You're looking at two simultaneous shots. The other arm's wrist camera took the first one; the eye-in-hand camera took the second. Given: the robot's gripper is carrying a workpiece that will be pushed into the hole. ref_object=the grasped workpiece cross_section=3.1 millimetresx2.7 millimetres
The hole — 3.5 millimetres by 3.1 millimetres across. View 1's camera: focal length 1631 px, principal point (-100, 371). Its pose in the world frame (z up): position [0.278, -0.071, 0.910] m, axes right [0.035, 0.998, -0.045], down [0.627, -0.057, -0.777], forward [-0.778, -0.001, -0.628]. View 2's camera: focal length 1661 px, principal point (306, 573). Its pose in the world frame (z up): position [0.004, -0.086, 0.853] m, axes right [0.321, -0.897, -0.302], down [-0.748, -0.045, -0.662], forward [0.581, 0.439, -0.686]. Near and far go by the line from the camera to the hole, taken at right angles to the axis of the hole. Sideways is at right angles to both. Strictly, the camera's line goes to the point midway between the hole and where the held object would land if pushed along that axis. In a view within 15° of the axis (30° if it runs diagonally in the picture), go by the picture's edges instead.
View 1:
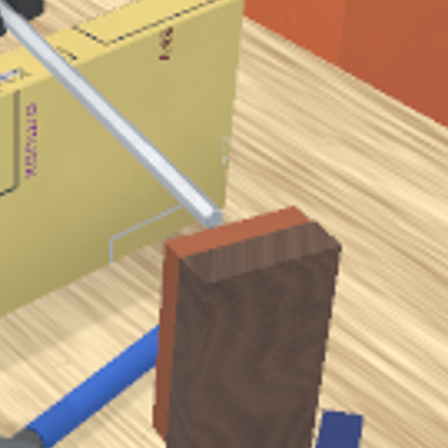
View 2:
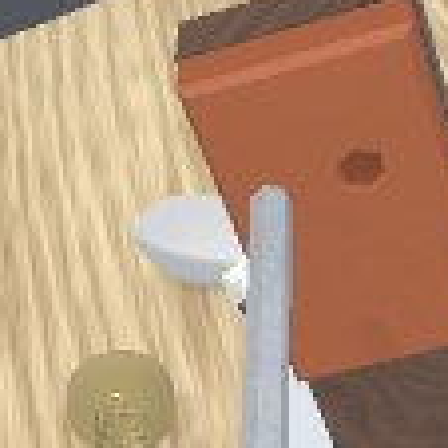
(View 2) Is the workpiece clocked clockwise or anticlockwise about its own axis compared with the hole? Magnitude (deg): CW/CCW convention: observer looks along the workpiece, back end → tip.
Hard to tell from this view: somewhere between 4.0° clockwise and 24.0° anticlockwise. I'd look again from closer, or from another side.
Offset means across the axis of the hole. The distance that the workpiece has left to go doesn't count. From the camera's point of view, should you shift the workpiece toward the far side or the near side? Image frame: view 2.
The far side
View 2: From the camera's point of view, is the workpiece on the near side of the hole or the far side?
The near side.
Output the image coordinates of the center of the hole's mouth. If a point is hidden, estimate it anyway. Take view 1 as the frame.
(205, 293)
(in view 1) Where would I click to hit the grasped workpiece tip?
(214, 220)
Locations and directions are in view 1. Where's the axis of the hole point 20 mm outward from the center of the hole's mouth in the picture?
(133, 217)
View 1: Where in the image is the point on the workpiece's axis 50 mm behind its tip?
(51, 60)
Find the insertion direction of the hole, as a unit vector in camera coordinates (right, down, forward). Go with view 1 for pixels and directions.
[0.37, 0.57, -0.73]
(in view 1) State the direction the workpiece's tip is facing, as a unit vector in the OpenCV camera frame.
[0.37, 0.57, -0.73]
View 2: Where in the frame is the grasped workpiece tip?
(271, 200)
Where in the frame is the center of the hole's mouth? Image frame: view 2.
(362, 171)
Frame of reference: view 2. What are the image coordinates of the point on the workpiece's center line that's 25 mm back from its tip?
(265, 416)
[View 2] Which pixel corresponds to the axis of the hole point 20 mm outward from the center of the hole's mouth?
(368, 323)
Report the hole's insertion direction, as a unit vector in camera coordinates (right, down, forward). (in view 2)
[0.00, -0.72, 0.69]
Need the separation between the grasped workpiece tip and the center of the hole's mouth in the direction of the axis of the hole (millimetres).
8.4 mm
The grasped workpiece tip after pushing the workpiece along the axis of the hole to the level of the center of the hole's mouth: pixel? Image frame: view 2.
(272, 140)
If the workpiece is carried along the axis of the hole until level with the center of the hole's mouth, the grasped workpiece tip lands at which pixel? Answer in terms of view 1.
(247, 252)
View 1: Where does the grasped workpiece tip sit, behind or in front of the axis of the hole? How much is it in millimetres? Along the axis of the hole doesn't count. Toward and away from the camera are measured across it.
In front, 0.1 mm
